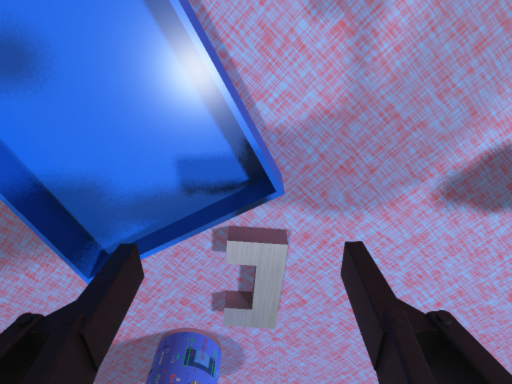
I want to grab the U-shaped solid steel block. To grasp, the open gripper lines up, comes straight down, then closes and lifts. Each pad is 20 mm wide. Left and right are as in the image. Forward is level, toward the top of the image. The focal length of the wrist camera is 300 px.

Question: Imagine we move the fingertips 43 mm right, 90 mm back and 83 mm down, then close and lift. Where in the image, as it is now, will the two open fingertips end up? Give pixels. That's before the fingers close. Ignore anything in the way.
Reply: [242, 280] and [354, 279]

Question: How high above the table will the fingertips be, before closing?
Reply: 10 mm

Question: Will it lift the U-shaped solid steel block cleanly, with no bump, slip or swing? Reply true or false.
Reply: true

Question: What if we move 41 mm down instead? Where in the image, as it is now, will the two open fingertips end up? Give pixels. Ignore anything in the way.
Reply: [165, 215] and [325, 213]

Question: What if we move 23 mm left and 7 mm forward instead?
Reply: [88, 248] and [294, 246]
